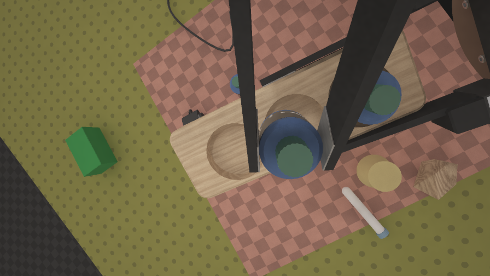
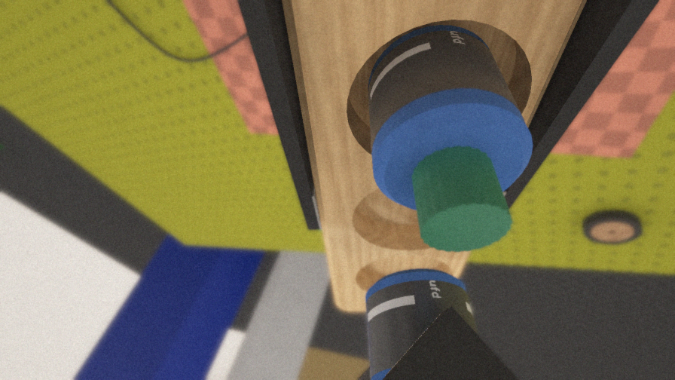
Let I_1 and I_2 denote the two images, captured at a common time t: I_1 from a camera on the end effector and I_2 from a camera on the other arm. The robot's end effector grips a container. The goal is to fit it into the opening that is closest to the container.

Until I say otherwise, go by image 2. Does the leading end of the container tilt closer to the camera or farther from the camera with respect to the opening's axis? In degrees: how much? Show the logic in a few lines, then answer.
If it were straight, the container would be seen about 67° from end-on
It's seen about 65° from end-on
Its back end leans 67 - 65 = 2° closer to the camera, so its leading end points farther from the camera
Answer: 2 deg farther

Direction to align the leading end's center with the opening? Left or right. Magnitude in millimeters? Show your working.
Leading end at (413, 288), opening at (414, 219)
Gap along the axis ≈ 18.9 mm
Pushed straight in, it lands at (406, 233)
Its miss has a component of 9.6 px left
Scale that way ≈ 3.23 px/mm
Offset = 9.6 / 3.23 = 3.0 mm
Answer: 3.0 mm right

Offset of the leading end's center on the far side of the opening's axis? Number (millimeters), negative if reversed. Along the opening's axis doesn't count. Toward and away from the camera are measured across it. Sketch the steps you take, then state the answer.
Image 2: leading end at (413, 288), opening at (414, 219)
Image 1: leading end at (284, 134), opening at (295, 125)
Let g be the gap along the axis, d the offset away from image 2's camera, and s the offset to the right in image 2
s ≈ -3.0 mm
In image 2 it looks 19.8 mm out along the axis: 0.83 g + 0.56 d + 0.01 s = 19.8
In image 1 it looks -7.7 mm across the axis (right is positive): -1.0 d + 0.09 s = -7.7
Solving: g = 18.9 mm, d = 7.4 mm
Answer: 7.4
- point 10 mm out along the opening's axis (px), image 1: (297, 128)
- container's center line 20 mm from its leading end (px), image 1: (288, 145)
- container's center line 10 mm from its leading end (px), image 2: (419, 323)
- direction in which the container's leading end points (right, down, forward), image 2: [-0.01, -0.75, 0.66]
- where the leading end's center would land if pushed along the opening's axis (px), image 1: (282, 128)

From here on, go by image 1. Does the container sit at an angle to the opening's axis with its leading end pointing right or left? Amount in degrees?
2 deg left

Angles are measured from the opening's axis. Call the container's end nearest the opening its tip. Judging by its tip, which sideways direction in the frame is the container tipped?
Left

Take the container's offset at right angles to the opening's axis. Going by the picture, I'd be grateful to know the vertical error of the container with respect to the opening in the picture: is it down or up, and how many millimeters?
Down, 1.9 mm

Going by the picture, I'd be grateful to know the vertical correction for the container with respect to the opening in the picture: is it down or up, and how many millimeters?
Up, 1.9 mm
